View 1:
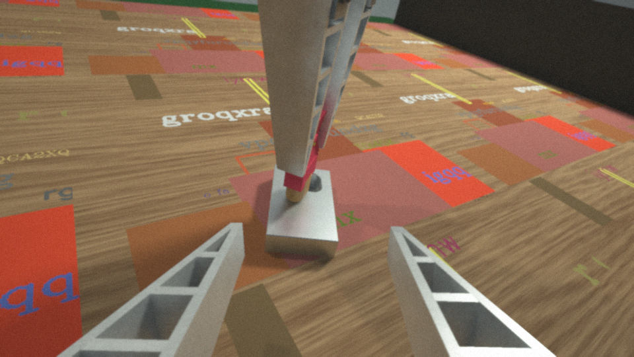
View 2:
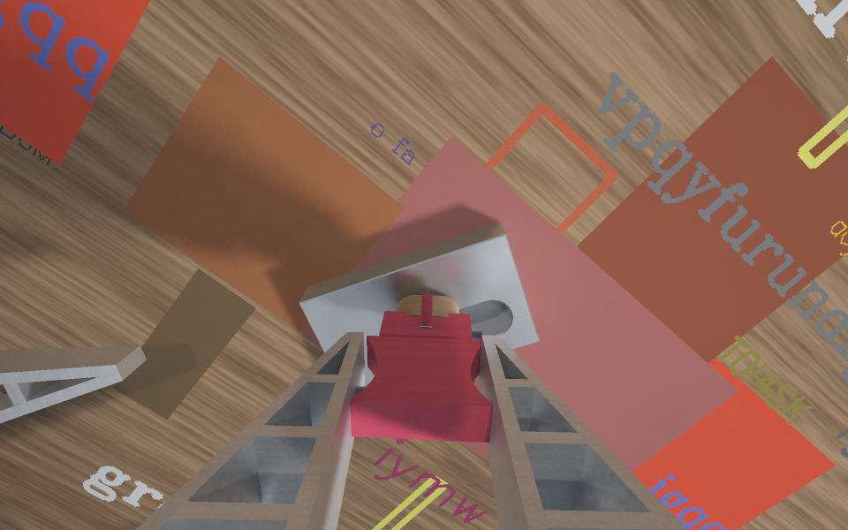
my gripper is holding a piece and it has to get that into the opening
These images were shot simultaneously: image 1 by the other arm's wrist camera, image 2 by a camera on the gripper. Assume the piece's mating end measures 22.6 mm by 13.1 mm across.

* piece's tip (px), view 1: [297, 192]
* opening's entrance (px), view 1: [312, 182]
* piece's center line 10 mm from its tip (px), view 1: [299, 181]
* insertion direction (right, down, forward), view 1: [-0.17, 0.80, 0.57]
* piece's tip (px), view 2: [427, 310]
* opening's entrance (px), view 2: [479, 322]
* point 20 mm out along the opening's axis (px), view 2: [485, 352]
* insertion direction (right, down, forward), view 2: [0.01, -0.37, 0.93]
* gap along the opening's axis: 0.9 mm
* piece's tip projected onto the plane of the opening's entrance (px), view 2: [427, 309]
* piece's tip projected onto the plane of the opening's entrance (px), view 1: [296, 193]

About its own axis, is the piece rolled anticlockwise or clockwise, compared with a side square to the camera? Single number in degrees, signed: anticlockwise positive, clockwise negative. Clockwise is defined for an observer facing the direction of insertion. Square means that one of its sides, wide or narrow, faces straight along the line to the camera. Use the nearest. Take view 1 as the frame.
-16

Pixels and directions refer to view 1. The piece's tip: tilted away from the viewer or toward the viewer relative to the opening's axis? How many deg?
2° away

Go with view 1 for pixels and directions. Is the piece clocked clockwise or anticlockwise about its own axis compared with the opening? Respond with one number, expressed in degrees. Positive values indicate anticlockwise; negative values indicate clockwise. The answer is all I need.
-21

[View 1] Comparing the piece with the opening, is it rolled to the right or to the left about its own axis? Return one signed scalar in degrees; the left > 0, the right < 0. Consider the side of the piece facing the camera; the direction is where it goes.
21

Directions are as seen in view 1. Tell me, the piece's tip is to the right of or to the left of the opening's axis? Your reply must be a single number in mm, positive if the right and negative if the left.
-9.3

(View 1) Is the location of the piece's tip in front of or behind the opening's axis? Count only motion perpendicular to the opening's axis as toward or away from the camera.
in front

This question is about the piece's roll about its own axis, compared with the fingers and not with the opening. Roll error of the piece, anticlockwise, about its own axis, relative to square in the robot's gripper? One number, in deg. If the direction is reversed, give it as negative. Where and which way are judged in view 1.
0
